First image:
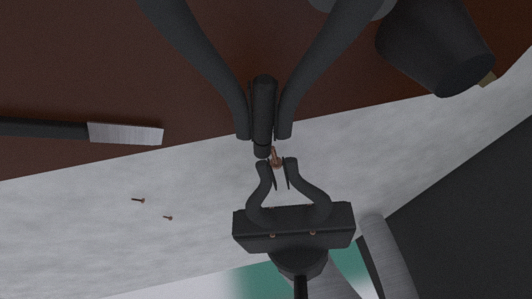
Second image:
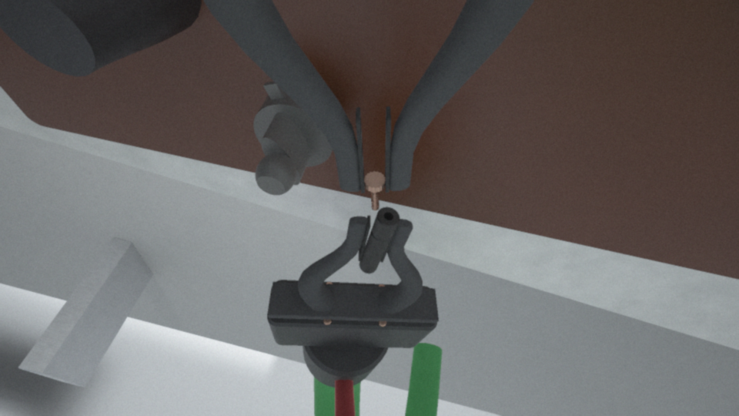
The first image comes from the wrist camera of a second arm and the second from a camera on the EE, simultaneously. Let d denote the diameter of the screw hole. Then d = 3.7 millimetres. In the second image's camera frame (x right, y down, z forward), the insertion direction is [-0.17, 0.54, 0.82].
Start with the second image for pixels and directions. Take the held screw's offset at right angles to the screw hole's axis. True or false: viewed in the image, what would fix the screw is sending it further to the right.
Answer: True
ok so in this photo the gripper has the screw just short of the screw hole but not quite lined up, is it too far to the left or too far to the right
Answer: too far to the left
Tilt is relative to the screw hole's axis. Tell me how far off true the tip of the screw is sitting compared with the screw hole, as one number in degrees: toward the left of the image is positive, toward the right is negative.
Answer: -11°
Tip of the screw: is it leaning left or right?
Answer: Right.
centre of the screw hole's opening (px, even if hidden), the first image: (262, 152)
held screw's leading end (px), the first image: (272, 147)
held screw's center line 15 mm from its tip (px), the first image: (276, 162)
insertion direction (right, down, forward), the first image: [0.03, -0.57, -0.82]
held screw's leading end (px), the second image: (375, 207)
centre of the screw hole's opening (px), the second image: (388, 216)
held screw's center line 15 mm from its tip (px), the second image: (374, 182)
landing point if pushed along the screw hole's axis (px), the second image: (375, 208)
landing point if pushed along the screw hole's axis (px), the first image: (272, 147)
